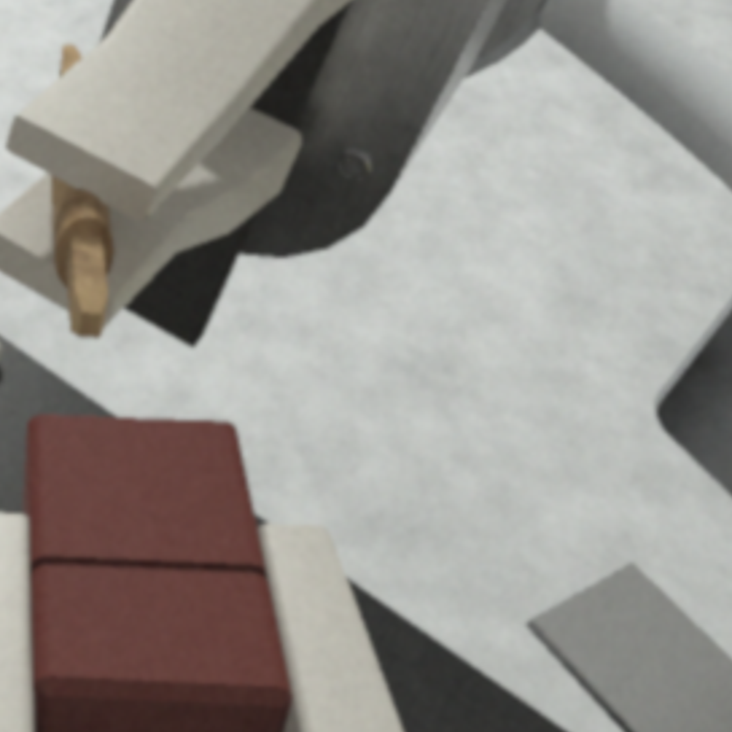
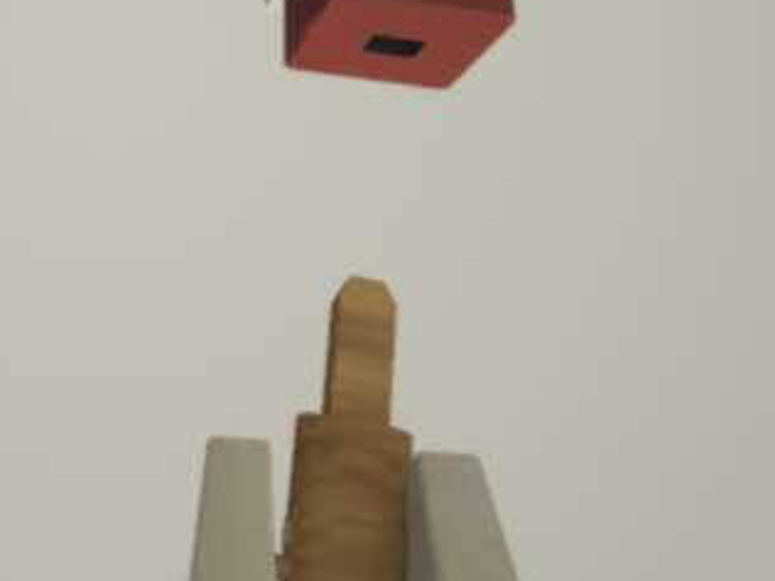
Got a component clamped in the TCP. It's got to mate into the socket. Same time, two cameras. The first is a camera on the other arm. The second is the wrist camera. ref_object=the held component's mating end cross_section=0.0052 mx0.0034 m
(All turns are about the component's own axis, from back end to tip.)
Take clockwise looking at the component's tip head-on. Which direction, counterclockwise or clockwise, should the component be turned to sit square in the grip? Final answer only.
clockwise
